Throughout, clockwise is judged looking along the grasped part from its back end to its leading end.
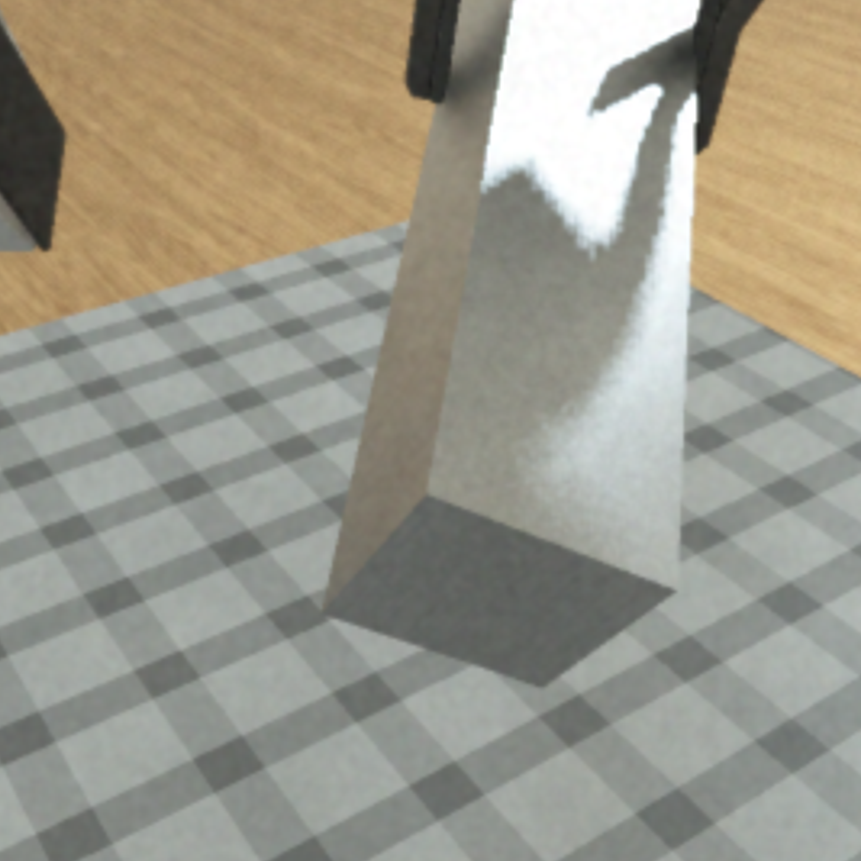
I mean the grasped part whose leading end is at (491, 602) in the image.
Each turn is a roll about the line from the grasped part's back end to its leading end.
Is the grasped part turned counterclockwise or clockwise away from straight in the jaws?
Counterclockwise
